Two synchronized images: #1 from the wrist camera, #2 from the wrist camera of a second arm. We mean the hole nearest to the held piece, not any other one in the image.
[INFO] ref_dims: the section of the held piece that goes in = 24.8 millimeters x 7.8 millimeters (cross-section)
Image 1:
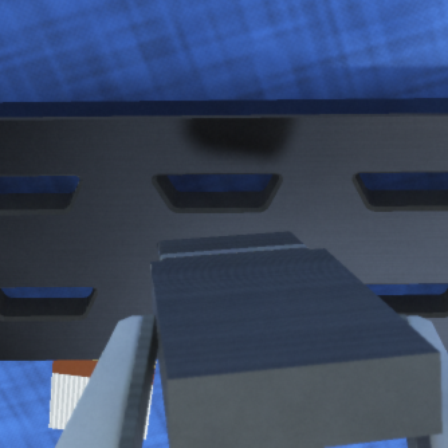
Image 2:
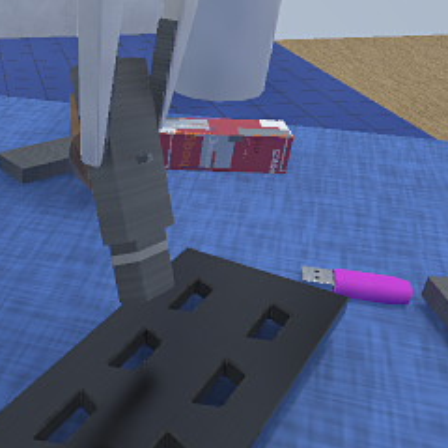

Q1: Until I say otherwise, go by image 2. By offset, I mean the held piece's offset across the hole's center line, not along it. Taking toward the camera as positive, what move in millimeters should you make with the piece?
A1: 2.1 mm
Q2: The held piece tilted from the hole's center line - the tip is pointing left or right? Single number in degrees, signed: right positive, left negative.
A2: 17
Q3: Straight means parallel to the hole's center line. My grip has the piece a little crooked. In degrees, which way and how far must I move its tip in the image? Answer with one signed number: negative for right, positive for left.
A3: 17°
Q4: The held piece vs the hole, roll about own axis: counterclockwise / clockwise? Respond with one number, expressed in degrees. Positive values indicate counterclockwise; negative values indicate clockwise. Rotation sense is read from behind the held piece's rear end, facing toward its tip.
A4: -1
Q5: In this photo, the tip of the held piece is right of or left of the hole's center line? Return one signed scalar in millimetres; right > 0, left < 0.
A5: 1.8
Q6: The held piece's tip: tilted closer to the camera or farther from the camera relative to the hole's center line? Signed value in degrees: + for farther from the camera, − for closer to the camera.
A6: -20
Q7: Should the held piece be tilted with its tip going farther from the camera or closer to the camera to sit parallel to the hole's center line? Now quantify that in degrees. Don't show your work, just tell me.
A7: farther, 20 deg
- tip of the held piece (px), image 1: (226, 255)
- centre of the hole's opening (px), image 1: (217, 193)
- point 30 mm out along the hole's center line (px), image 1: (207, 287)
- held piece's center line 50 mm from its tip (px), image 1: (274, 343)
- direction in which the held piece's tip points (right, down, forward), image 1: [-0.18, -0.07, 0.98]
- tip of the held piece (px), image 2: (150, 294)
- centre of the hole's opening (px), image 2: (138, 349)
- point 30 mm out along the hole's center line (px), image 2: (147, 269)
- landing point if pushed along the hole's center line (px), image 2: (144, 346)
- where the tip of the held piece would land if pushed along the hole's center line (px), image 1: (231, 196)
